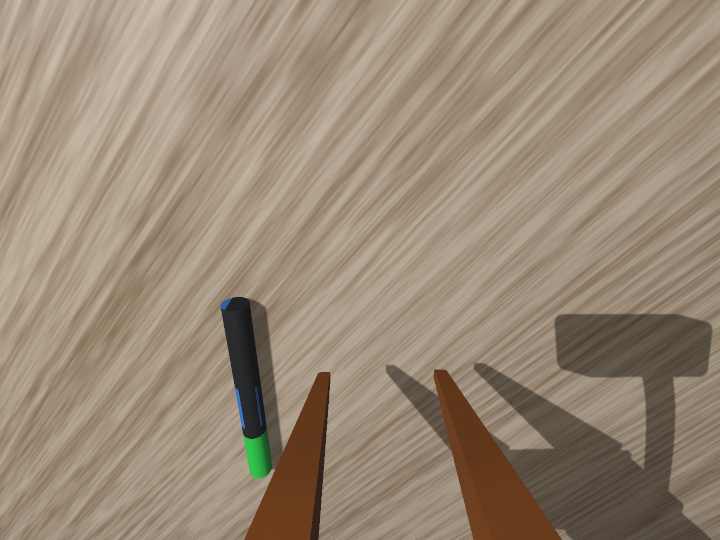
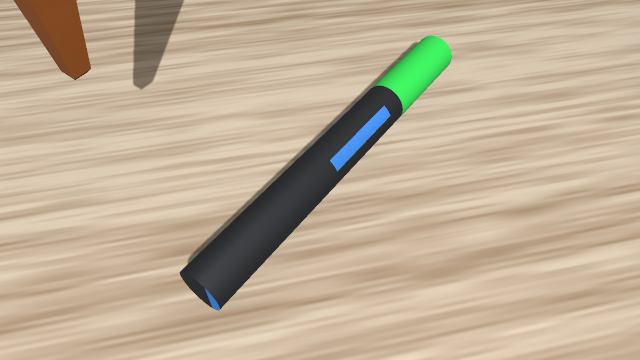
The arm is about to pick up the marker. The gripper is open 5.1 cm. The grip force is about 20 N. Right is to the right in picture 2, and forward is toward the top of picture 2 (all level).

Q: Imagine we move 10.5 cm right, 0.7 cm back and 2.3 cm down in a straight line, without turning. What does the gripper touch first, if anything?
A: Nothing
